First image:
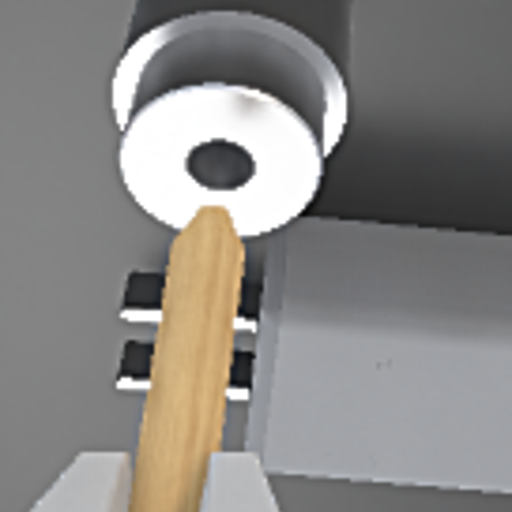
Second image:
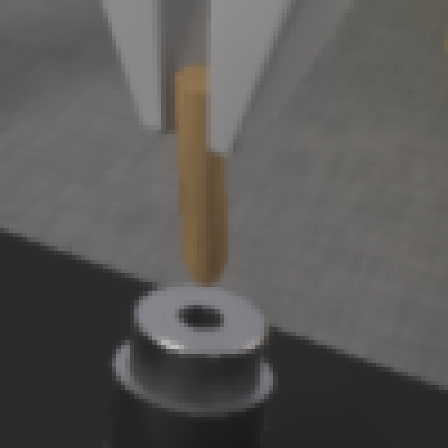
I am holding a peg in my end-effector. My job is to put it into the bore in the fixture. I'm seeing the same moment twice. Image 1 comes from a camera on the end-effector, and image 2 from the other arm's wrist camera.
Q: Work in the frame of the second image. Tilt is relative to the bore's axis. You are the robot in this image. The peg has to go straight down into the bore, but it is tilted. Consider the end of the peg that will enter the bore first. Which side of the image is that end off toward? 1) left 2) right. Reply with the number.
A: 2
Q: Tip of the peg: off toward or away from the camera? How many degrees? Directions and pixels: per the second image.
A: Away, 11°
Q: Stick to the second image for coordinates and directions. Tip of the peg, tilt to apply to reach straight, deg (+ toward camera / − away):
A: 11°
